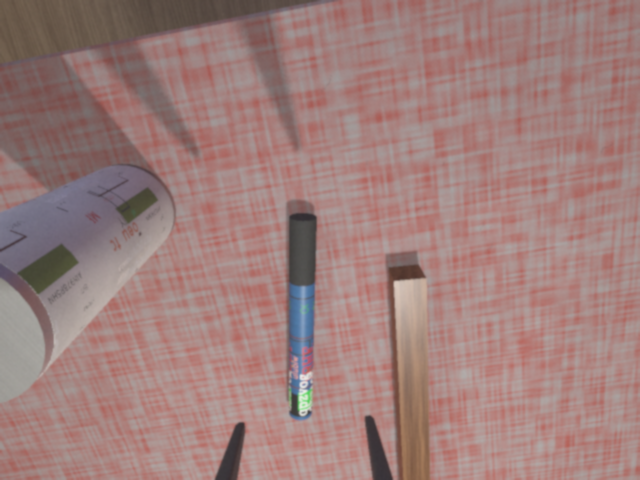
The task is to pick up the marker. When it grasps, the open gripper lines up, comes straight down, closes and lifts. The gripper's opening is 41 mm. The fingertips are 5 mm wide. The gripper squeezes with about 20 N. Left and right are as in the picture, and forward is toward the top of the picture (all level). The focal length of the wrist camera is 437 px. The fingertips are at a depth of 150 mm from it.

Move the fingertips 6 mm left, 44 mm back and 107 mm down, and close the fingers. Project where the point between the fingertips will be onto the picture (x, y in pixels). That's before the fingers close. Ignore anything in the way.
(299, 349)

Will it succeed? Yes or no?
No

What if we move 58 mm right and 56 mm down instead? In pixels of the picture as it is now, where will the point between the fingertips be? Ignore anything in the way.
(431, 332)

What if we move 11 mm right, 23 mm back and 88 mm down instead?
(329, 337)

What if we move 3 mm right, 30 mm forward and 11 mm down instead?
(311, 330)

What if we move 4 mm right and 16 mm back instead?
(315, 458)
